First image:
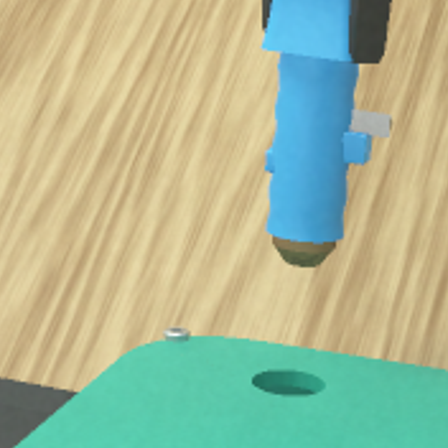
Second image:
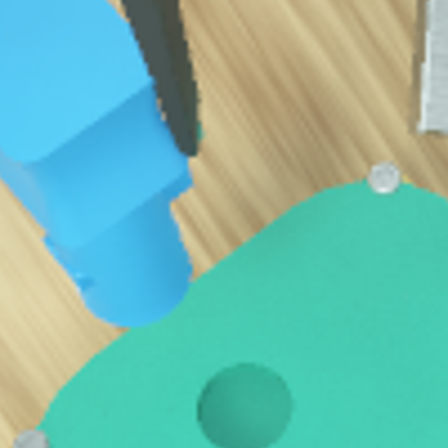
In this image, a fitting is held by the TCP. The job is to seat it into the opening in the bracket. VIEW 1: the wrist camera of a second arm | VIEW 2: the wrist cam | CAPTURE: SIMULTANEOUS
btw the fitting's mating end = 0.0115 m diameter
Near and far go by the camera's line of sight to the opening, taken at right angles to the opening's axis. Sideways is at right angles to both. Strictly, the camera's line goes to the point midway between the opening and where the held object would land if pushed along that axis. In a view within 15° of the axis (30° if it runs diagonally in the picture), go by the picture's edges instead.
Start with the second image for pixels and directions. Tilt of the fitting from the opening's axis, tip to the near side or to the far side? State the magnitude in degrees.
0.5° to the near side
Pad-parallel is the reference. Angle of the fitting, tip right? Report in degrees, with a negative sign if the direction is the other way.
0.4
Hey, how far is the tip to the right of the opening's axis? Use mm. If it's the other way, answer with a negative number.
-6.5
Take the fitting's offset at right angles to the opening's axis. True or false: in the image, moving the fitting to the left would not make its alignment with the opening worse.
False
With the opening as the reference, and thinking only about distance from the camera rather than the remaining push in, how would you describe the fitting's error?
Further from the camera than the target
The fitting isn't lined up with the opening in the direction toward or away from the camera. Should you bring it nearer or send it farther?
Nearer
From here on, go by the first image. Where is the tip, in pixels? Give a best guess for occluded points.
(302, 262)
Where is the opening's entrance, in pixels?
(288, 382)
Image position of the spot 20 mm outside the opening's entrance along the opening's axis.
(297, 274)
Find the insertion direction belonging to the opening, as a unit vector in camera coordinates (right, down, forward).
[-0.12, 0.94, 0.31]
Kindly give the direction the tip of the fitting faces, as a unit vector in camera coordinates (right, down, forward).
[-0.12, 0.95, 0.30]
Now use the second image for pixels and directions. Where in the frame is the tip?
(143, 293)
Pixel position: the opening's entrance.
(244, 408)
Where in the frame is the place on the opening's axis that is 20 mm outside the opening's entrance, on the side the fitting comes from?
(225, 353)
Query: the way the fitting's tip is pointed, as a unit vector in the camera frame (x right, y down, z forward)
[0.04, 0.42, 0.91]
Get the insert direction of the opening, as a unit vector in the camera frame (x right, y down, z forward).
[0.03, 0.41, 0.91]
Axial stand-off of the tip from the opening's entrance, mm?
18.1 mm
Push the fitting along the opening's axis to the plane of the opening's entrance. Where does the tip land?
(167, 346)
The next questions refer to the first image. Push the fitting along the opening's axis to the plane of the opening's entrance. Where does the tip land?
(294, 356)
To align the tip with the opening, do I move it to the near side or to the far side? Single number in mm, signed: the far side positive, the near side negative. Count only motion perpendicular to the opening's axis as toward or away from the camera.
-14.3
